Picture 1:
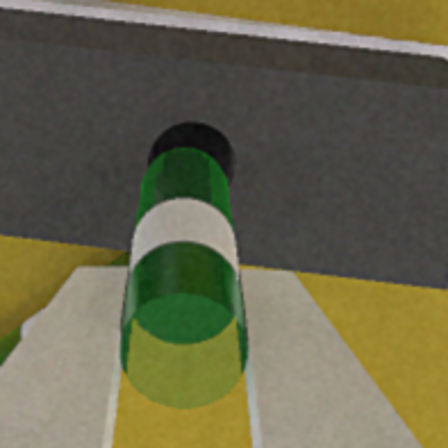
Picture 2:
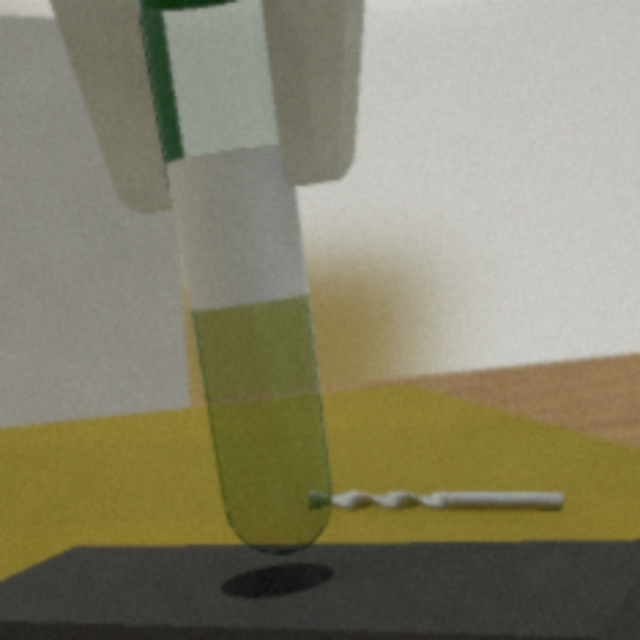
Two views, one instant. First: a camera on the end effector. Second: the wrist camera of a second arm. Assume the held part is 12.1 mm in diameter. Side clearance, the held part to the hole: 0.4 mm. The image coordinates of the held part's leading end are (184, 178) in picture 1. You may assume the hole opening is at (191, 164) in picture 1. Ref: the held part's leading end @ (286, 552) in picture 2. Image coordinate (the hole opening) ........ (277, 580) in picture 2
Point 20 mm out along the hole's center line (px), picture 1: (192, 211)
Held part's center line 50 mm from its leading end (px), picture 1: (183, 342)
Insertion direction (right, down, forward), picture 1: [0.08, -0.28, 0.96]
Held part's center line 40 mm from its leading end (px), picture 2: (226, 144)
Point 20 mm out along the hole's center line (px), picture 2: (249, 395)
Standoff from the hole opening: 2.8 mm
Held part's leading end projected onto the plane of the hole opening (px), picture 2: (289, 576)
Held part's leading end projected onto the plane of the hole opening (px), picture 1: (184, 172)
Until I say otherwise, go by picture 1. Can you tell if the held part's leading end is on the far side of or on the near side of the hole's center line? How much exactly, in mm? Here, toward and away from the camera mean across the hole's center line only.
Far side, 1.3 mm
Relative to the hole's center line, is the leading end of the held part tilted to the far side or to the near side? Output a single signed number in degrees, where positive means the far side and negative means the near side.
0
